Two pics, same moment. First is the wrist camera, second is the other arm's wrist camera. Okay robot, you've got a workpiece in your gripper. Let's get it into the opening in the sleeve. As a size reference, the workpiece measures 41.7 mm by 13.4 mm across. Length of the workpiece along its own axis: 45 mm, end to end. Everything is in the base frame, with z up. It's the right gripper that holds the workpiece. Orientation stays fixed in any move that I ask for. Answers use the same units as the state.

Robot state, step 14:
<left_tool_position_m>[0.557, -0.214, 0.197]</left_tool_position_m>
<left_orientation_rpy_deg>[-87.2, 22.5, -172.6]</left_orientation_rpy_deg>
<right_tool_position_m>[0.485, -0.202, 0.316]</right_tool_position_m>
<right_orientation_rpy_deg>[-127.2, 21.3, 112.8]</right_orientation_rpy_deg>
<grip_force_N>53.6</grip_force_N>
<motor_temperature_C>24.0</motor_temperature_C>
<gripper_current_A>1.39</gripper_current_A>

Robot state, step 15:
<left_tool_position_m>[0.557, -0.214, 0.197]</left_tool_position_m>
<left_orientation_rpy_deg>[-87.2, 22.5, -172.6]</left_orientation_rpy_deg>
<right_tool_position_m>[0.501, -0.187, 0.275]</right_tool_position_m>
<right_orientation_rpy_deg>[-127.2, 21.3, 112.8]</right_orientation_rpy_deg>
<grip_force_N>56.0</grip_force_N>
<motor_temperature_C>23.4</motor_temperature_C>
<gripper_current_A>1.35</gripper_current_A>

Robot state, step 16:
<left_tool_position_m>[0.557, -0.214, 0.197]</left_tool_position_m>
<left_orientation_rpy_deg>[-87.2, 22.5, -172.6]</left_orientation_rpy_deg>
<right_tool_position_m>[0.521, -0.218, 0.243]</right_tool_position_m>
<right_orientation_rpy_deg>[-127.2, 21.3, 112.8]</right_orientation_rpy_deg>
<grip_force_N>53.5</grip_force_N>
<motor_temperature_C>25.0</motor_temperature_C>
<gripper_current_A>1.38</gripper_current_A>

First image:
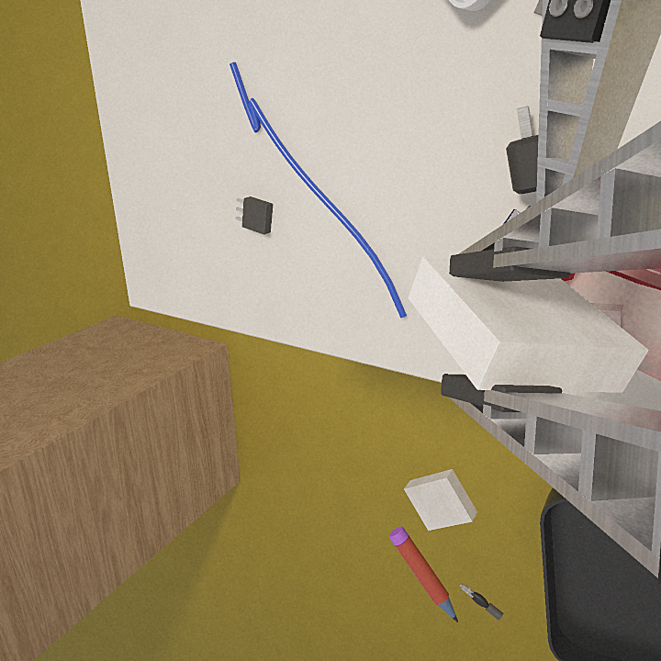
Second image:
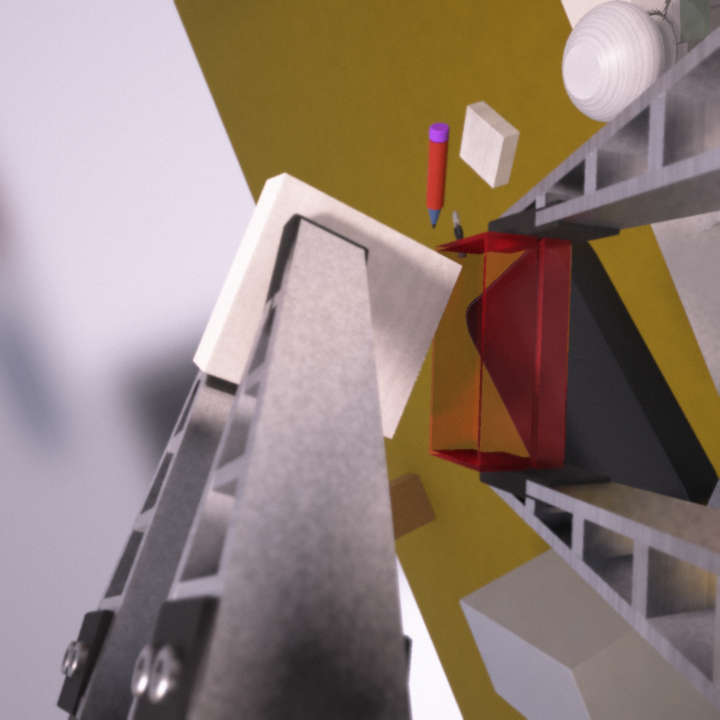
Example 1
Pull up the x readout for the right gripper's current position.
0.521 m
